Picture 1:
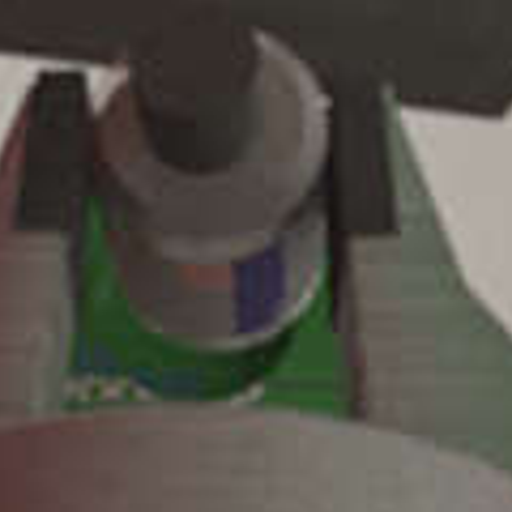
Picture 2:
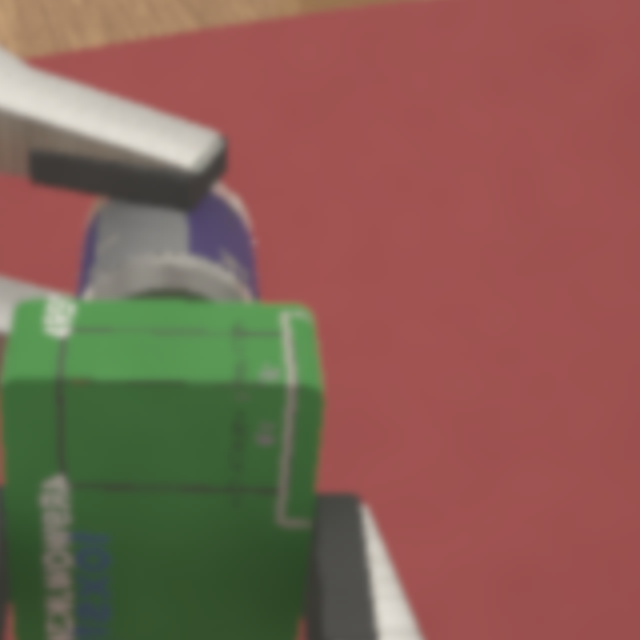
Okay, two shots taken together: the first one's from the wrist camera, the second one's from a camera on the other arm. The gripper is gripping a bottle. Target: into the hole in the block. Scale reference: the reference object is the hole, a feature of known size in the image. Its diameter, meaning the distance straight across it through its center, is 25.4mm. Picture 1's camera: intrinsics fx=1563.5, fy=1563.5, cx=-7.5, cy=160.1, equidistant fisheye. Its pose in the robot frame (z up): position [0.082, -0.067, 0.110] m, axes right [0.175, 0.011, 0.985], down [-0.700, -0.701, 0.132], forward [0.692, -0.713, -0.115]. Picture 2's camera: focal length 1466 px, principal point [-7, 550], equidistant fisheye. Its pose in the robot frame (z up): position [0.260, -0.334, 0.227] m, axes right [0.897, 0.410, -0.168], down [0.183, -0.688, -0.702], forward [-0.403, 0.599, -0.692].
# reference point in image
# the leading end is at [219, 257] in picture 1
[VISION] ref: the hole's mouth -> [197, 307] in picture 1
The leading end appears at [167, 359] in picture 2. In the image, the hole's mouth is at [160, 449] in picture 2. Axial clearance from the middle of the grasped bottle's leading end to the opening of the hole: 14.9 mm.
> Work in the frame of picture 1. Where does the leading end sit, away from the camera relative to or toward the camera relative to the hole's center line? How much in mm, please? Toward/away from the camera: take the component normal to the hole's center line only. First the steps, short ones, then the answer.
Picture 1: leading end at [219, 257], hole at [197, 307]
Picture 2: leading end at [167, 359], hole at [160, 449]
Let g be the gap along the axis, d the offset away from picture 1's camera, and s the offset to the right in picture 1
s ≈ 2.6 mm
In picture 1 it looks 5.8 mm out along the axis: 0.35 g + 0.94 d - 0.02 s = 5.8
In picture 2 it looks 11.1 mm out along the axis: 0.6 g + 0.01 d + 0.8 s = 11.1
Solving: g = 15.0 mm, d = 0.6 mm
Answer: away, 0.6 mm
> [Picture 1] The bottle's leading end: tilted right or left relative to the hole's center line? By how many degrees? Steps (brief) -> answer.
Leading end at [219, 257]
30 mm back along its center line: [205, 142]
If it were straight, that would be at [222, 141]
The difference has a component of 17.6 px left
At about 10.07 px/mm, that's 17.6 / 10.07 = 1.7 mm
Its tail end leans asin(1.7 / 30) = 3° that way, so its leading end points right
Answer: right, 3°
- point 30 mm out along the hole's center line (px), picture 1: [197, 209]
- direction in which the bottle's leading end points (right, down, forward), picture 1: [0.18, 0.44, 0.88]
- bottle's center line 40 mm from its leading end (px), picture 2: [168, 221]
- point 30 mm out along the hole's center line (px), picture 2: [163, 312]
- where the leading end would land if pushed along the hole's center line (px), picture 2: [166, 431]
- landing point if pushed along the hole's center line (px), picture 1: [217, 303]
